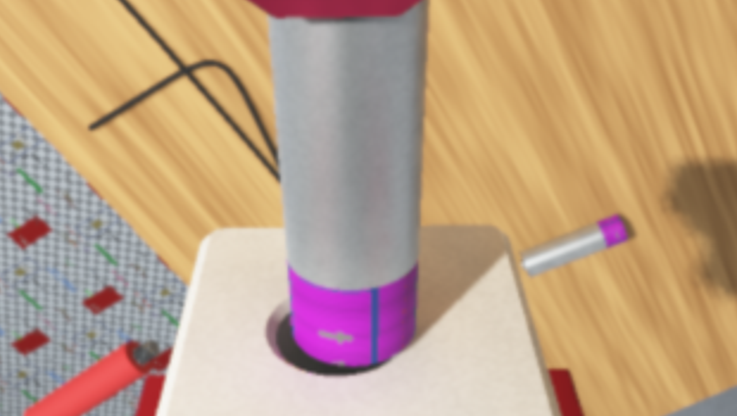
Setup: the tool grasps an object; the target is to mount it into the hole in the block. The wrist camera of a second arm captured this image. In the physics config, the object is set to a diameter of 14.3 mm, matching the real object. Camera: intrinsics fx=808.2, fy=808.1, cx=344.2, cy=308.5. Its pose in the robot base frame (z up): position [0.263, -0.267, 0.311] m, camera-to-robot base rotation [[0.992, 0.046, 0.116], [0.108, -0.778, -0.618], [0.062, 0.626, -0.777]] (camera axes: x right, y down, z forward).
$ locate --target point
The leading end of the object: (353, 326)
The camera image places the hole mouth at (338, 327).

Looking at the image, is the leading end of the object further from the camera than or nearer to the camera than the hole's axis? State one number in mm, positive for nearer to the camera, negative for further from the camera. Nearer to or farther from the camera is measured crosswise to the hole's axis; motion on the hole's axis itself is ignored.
1
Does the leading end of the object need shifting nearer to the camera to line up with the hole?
no
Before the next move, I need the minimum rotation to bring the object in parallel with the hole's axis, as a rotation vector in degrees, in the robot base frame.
[0, 0, 0]
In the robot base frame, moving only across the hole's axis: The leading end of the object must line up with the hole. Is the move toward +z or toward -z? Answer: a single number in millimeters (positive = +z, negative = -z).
-1
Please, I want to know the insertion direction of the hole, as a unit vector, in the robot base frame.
[0.13, -0.99, 0.02]
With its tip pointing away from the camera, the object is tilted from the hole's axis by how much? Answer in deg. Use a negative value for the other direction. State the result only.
0.0
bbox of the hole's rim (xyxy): [274, 289, 402, 369]
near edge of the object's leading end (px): (355, 368)
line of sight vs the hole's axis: 50.8°
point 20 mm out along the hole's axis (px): (333, 174)
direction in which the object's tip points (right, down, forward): [0.02, 0.79, 0.61]
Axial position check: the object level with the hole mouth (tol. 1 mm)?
yes
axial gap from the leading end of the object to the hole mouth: 1 mm
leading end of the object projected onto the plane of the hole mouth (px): (353, 330)
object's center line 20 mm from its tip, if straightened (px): (351, 172)
